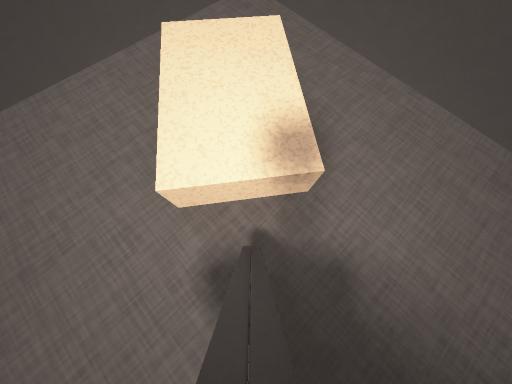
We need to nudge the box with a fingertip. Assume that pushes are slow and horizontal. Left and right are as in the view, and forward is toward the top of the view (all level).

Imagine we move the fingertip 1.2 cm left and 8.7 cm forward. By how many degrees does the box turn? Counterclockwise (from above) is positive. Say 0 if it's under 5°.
0

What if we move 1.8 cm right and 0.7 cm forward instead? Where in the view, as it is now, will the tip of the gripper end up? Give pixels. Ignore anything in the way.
(275, 240)
